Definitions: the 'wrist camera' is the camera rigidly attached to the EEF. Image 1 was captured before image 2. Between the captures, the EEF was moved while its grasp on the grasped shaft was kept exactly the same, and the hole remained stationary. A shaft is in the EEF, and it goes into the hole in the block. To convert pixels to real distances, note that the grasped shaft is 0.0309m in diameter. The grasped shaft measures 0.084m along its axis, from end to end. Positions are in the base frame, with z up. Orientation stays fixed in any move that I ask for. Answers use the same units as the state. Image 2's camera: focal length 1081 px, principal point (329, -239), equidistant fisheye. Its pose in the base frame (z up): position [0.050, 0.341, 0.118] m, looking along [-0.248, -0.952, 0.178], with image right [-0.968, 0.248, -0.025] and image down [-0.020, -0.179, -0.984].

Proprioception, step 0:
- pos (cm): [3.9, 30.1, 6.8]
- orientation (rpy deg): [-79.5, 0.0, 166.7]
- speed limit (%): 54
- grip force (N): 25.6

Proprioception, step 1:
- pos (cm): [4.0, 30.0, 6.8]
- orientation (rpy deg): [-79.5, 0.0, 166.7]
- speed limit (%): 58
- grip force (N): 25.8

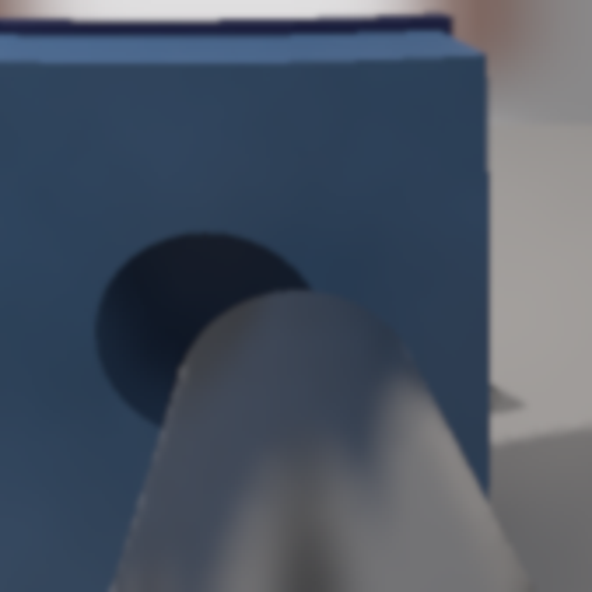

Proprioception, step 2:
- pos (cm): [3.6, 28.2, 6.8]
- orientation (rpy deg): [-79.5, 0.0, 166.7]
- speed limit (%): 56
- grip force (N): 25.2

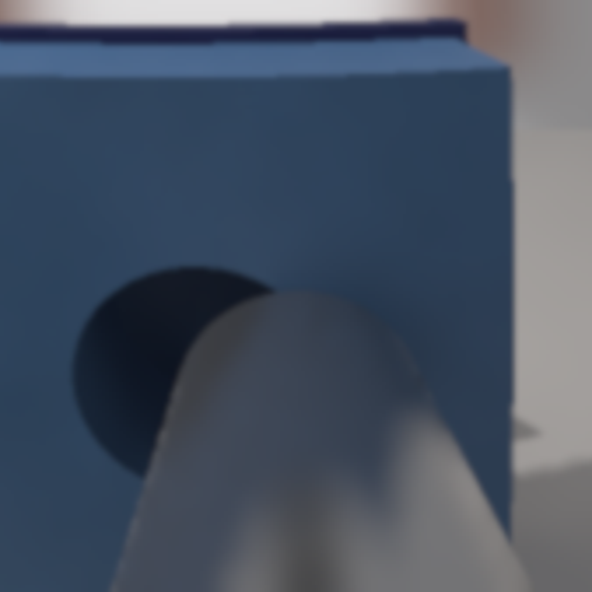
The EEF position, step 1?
[4.0, 30.0, 6.8]
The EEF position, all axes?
[3.6, 28.2, 6.8]
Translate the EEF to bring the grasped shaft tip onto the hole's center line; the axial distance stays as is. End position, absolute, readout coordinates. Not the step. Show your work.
Now at [3.6, 28.2, 6.8]
Move by [1.2, -0.3, 0.1]
x: 3.6 + 1.2 = 4.8
y: 28.2 - 0.3 = 27.9
z: 6.8 + 0.1 = 6.9
=> [4.8, 27.9, 6.9]
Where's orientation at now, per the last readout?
[-79.5, 0.0, 166.7]
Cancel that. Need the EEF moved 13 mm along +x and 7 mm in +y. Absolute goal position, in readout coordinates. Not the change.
[4.9, 28.9, 6.8]
